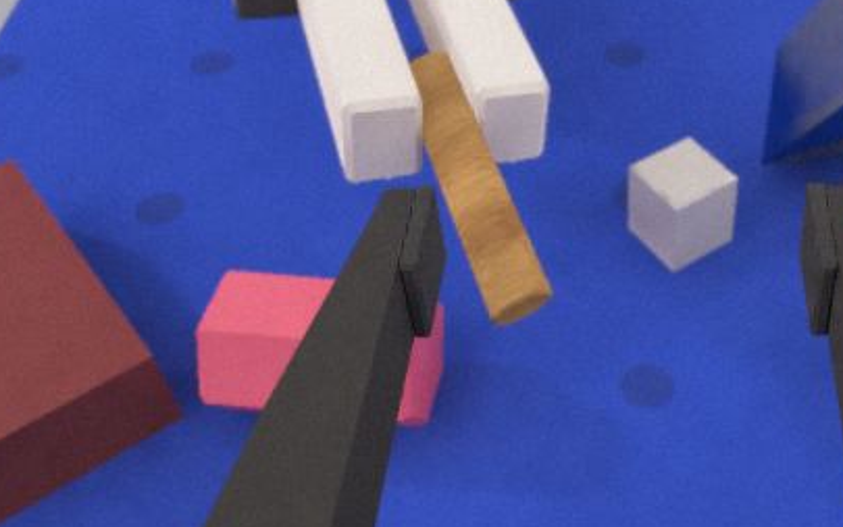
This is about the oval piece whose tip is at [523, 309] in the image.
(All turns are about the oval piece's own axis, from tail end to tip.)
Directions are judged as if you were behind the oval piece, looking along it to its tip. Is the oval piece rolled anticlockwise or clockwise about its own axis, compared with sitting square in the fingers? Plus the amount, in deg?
27 degrees clockwise

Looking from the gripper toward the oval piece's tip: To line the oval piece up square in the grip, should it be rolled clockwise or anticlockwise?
anticlockwise

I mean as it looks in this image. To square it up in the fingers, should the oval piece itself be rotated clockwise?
yes

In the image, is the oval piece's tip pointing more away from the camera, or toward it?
toward

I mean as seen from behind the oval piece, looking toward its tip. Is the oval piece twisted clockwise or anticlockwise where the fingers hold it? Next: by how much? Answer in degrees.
27 degrees clockwise
